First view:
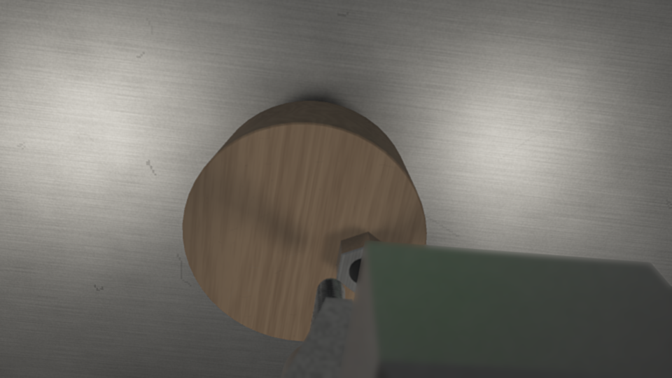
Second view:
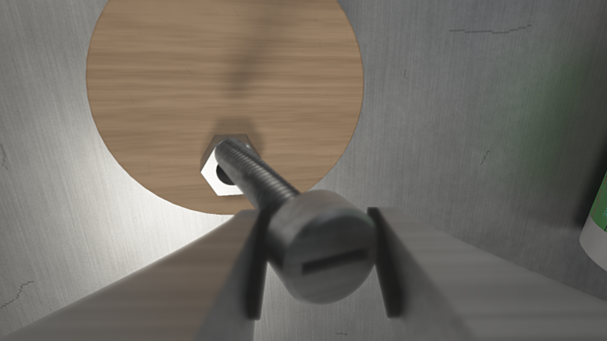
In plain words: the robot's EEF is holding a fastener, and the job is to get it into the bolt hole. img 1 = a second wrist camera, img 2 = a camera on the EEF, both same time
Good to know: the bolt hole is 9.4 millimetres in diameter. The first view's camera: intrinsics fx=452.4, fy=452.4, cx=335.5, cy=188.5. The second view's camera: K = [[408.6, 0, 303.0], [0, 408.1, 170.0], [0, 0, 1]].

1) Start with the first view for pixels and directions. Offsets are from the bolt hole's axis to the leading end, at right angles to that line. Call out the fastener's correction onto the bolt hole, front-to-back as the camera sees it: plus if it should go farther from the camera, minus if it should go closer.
+1.3 mm
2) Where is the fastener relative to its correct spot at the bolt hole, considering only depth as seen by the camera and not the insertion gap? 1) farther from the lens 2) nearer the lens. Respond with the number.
2
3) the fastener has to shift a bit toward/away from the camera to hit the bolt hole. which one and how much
away, 1.3 mm
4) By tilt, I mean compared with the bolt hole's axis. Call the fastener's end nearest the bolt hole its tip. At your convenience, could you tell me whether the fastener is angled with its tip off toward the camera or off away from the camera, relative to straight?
Away
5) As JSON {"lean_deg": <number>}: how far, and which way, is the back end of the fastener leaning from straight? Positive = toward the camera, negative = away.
{"lean_deg": 14}
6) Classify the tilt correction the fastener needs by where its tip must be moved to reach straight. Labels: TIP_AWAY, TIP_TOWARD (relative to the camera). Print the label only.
TIP_TOWARD
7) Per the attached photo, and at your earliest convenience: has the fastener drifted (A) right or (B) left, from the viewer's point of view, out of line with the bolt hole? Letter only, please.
B
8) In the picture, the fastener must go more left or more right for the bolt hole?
More right
